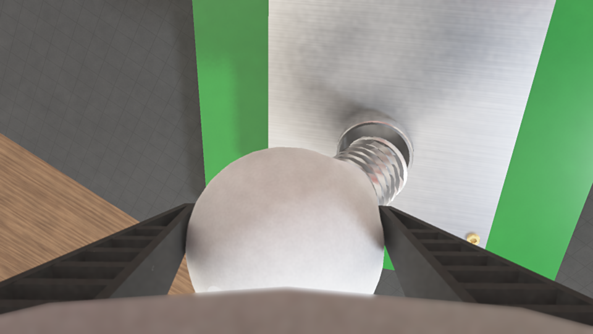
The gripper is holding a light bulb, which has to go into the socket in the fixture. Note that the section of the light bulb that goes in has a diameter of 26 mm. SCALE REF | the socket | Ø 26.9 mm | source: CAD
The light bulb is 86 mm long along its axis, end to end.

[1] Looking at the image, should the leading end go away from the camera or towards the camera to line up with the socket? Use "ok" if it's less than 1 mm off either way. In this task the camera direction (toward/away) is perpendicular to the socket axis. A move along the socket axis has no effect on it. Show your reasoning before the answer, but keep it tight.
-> Leading end at (376, 167), socket at (373, 156)
Gap along the axis ≈ 4.5 mm
Pushed straight in, it lands at (377, 161)
Its miss has a component of 3.9 px away from the camera
Scale that way ≈ 2.31 px/mm
Offset = 3.9 / 2.31 = 1.7 mm
Answer: Towards

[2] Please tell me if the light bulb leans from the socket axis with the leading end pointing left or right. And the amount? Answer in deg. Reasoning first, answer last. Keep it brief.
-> Leading end at (376, 167)
50 mm back along its center line: (302, 229)
If it were straight, that would be at (362, 249)
The difference has a component of 63.3 px left
At about 3.42 px/mm, that's 63.3 / 3.42 = 18.5 mm
Its back end leans asin(18.5 / 50) = 22° that way, so its leading end points right
Answer: Right, 22°

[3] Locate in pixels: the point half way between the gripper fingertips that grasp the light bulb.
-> (287, 214)

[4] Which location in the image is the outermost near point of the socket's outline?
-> (379, 125)

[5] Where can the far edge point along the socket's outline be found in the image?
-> (368, 186)

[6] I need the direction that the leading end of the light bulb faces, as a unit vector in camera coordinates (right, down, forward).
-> [0.57, -0.38, 0.73]

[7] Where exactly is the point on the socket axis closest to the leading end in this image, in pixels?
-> (372, 162)
